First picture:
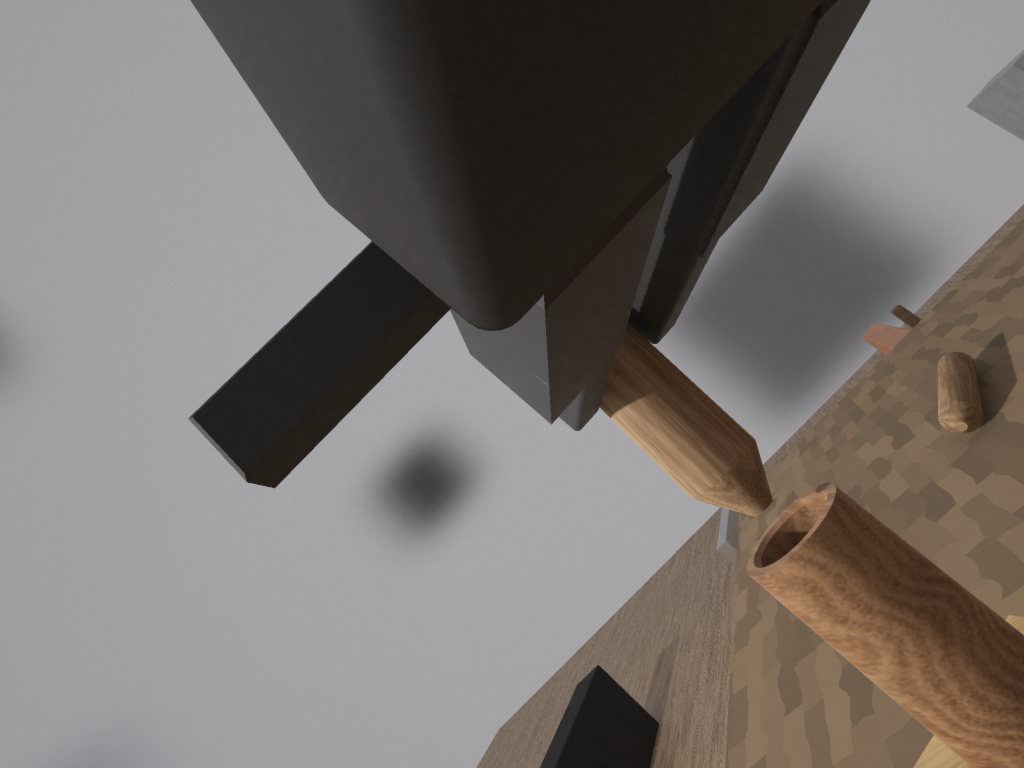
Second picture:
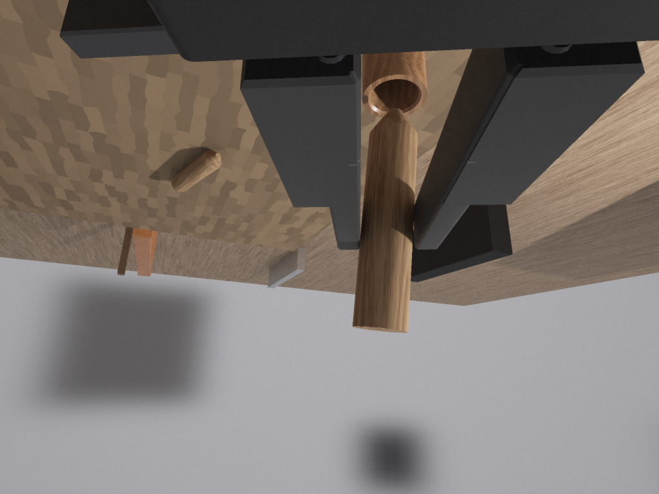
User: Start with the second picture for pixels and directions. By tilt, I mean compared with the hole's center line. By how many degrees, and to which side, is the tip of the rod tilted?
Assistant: 5° to the right
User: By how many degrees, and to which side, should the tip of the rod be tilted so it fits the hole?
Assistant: 5° to the left
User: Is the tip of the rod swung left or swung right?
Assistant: It's swung right.
